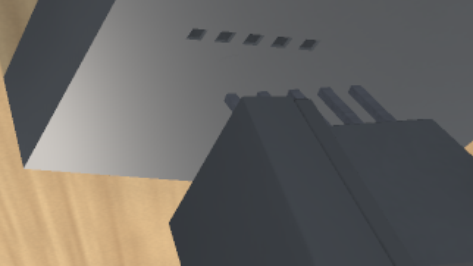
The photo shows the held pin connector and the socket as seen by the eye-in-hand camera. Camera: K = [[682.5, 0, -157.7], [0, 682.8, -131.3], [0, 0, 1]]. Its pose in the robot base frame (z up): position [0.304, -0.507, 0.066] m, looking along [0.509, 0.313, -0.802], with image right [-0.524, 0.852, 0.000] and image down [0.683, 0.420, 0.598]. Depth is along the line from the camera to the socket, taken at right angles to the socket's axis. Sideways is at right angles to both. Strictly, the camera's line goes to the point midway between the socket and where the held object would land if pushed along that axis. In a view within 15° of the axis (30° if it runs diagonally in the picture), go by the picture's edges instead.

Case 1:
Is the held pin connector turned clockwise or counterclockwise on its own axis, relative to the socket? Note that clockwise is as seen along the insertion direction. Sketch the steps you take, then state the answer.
Across its leading end, its midline runs from [225, 97] to [358, 88]
Matched to the socket, that would run from [228, 90] to [354, 95]
So it's rolled about 8° counterclockwise
So: Counterclockwise
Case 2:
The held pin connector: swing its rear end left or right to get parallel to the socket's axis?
Left
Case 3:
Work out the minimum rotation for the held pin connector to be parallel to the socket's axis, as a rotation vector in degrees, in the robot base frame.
[-1, 11, 0]
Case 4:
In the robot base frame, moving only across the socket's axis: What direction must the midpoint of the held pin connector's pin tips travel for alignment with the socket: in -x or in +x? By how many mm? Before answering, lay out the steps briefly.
Move right ≈ -0.6 mm, along [-0.93, 0.36, 0.00]
Move away from the camera ≈ 0.6 mm, along [0.36, 0.93, 0.00]
x: -0.6 × -0.93 + 0.6 × 0.36 = 0.8 mm
So: +x, 0.8 mm
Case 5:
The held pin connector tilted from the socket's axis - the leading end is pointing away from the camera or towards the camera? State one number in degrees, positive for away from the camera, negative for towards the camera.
5
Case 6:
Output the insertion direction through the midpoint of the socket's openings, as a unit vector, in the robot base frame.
[0.00, 0.00, -1.00]
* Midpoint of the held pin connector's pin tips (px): [292, 92]
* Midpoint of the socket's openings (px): [253, 39]
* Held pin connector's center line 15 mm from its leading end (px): [405, 219]
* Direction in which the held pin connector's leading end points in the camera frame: [-0.08, -0.45, 0.89]
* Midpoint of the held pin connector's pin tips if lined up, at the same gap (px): [288, 97]
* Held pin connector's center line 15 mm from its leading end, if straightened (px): [380, 236]
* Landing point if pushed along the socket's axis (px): [256, 35]
